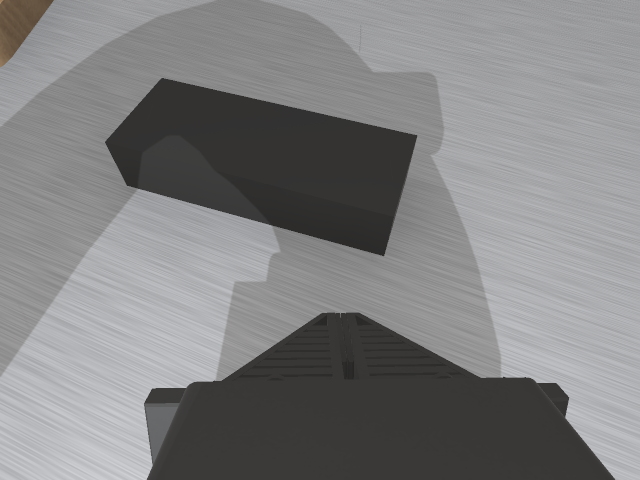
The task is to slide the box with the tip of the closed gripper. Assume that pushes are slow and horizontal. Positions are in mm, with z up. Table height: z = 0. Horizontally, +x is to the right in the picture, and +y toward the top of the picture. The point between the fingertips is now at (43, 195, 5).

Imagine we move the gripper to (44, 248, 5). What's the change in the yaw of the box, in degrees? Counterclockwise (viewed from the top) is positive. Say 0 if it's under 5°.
15
